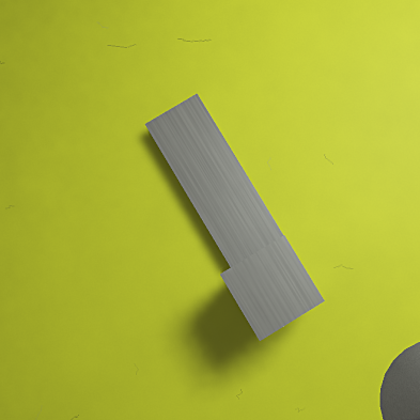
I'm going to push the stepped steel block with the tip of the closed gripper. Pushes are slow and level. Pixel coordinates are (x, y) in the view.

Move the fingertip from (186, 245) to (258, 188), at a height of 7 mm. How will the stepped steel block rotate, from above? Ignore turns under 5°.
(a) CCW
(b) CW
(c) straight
b
